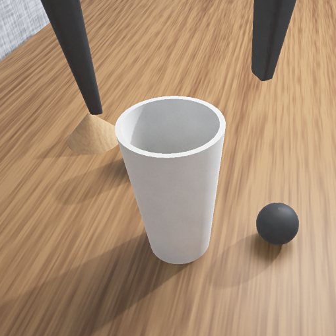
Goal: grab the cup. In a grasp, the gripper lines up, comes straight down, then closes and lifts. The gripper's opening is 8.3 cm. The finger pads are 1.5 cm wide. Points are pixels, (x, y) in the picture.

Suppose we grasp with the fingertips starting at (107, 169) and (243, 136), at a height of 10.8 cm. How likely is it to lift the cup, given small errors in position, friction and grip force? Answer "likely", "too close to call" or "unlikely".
too close to call
